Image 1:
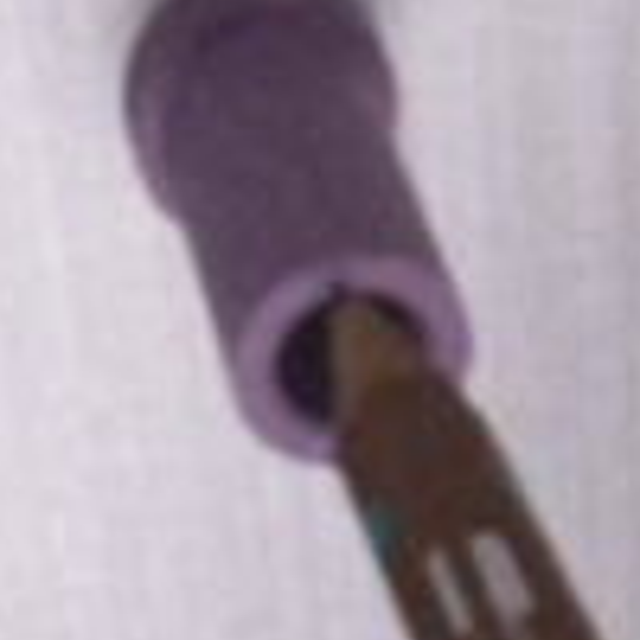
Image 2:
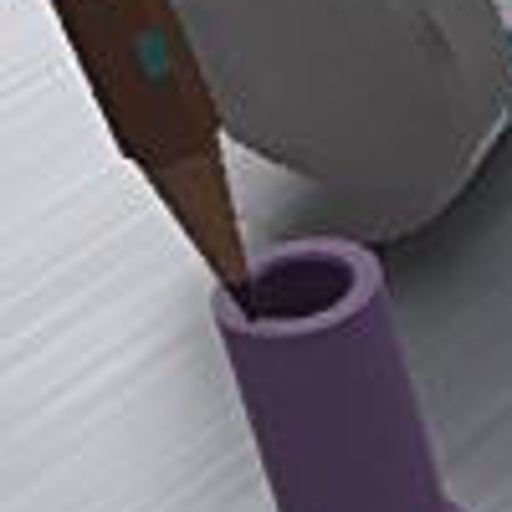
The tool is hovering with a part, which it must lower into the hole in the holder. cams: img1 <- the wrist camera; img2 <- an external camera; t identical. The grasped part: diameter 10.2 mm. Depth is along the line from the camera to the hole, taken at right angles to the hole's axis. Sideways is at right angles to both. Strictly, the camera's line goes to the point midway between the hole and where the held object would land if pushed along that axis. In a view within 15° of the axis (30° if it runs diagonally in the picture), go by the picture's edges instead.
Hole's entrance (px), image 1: [351, 362]
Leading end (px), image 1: [336, 286]
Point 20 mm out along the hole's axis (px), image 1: [405, 513]
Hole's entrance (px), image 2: [296, 286]
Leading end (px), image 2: [252, 319]
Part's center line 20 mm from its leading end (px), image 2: [186, 171]
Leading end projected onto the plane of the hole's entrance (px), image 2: [253, 320]
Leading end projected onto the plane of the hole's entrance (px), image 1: [336, 284]

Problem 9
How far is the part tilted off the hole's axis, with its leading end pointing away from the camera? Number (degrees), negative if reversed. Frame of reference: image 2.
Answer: 2

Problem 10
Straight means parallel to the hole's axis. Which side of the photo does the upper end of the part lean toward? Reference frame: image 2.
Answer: The left.

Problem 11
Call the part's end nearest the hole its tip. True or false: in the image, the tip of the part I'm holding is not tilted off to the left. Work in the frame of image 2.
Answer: True

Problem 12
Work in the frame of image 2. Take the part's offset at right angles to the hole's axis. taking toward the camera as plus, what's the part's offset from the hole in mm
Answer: +4.2 mm

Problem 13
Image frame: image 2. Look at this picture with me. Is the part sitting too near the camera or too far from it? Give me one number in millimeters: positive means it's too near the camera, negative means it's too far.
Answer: +4.2 mm
